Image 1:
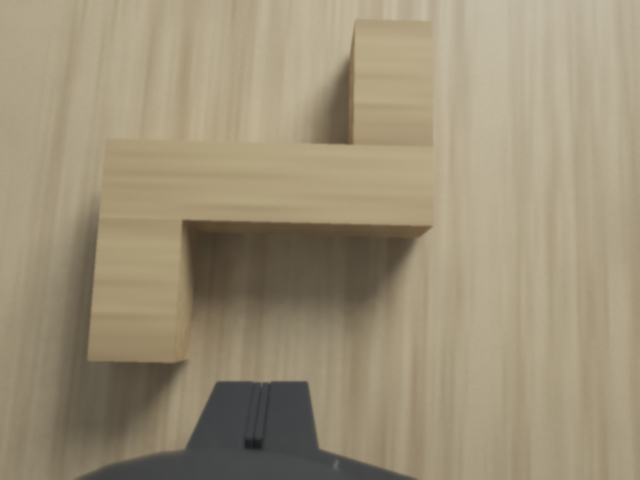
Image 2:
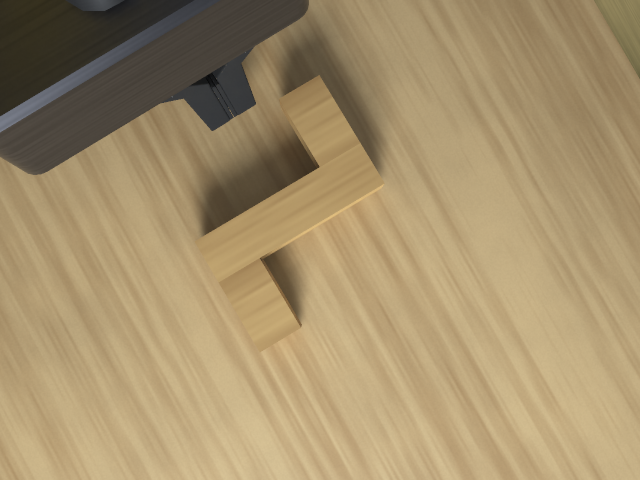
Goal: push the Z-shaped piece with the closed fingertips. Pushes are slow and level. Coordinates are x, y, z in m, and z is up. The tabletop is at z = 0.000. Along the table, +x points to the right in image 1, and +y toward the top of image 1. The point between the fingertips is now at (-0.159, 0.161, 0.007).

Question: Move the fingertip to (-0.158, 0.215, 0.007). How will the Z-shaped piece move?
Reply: It slides along with almost no turn.
